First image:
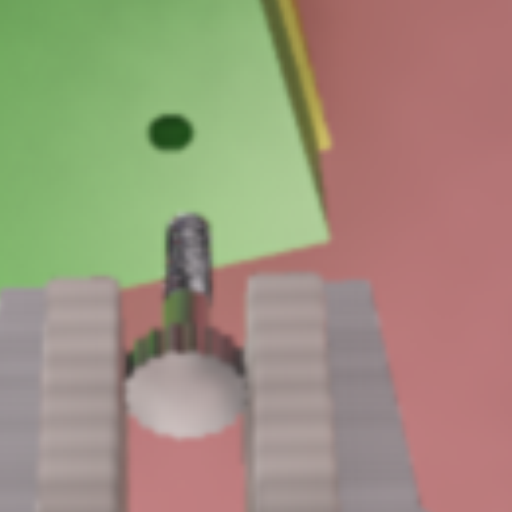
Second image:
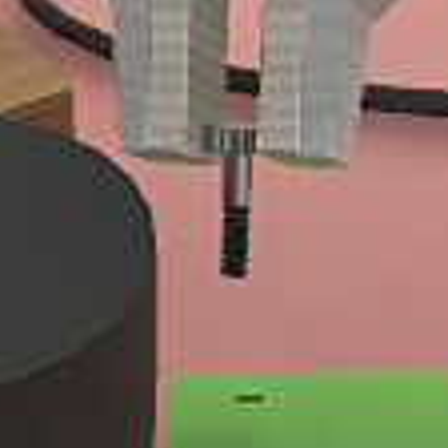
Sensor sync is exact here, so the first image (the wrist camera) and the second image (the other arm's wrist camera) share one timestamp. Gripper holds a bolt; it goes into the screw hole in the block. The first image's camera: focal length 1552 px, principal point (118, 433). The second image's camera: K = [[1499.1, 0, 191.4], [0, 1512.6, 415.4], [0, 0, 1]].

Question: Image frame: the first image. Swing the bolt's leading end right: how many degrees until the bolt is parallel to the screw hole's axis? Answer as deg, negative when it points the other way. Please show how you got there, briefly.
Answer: Leading end at (189, 229)
10 mm back along its center line: (187, 309)
If it were straight, that would be at (190, 309)
The difference has a component of 3.1 px left
At about 12.4 px/mm, that's 3.1 / 12.4 = 0.2 mm
Its back end leans asin(0.2 / 10) = 1° that way, so its leading end points right
=> -1
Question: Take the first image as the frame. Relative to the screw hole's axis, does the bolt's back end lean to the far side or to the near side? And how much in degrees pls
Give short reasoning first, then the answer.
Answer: If it were straight, the bolt would be seen about 40° from end-on
It's seen about 40° from end-on
Its back end leans 40 - 40 = 0°
=> 0°
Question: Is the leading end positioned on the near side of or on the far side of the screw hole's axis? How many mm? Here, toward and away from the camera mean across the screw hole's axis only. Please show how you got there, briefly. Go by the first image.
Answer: The first image: leading end at (189, 229), screw hole at (170, 133)
The second image: leading end at (233, 275), screw hole at (248, 398)
Let g be the gap along the axis, d the offset away from the first image's camera, and s the offset to the right in the first image
s ≈ 1.5 mm
In the first image it looks 8.0 mm out along the axis: 0.59 g + 0.8 d - 0.01 s = 8.0
In the second image it looks 16.5 mm out along the axis: 0.97 g + 0.24 d + 0.06 s = 16.5
Solving: g = 17.7 mm, d = -3.0 mm
=> 3.0 mm to the near side
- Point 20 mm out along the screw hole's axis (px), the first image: (171, 274)
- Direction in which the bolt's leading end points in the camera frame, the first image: [0.04, -0.73, 0.68]
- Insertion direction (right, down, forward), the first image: [0.02, -0.74, 0.68]
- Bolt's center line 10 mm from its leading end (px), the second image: (236, 201)
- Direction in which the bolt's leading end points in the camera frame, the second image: [-0.02, 0.96, 0.26]
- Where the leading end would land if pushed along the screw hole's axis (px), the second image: (233, 403)
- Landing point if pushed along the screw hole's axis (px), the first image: (186, 106)
